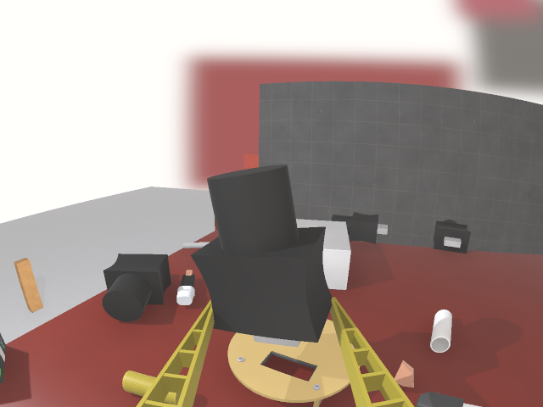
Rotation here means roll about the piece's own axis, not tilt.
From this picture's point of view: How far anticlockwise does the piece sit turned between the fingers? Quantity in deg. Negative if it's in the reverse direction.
-22
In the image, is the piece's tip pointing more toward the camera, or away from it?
Away
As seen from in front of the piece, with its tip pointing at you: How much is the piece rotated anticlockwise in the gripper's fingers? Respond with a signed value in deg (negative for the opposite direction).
22
